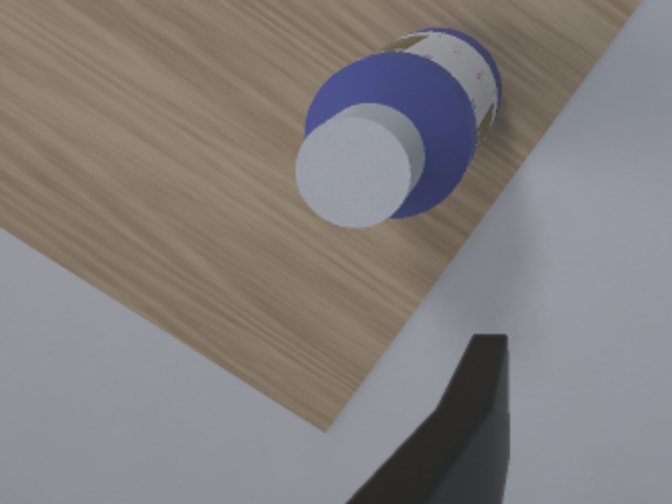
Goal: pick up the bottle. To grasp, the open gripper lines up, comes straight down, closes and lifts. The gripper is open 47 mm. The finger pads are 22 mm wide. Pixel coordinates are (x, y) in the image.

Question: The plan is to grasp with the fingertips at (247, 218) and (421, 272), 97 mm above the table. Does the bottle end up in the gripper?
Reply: No.
